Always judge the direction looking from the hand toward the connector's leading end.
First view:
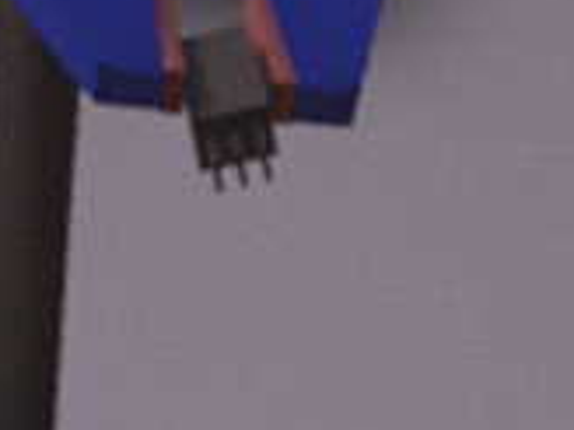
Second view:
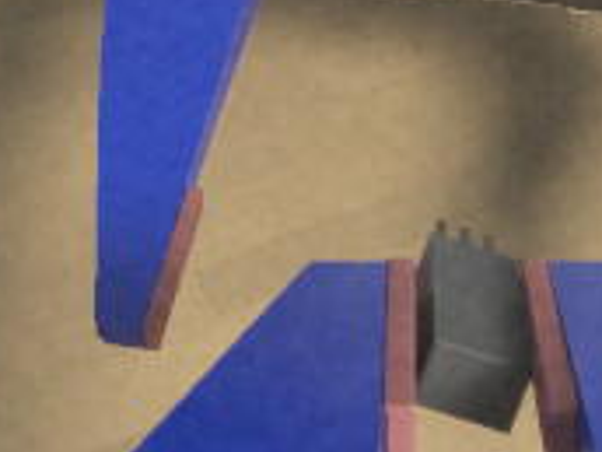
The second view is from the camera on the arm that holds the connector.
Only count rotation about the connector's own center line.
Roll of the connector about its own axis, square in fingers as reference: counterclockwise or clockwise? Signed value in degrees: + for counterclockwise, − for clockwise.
-19
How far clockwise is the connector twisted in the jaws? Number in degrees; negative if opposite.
+19
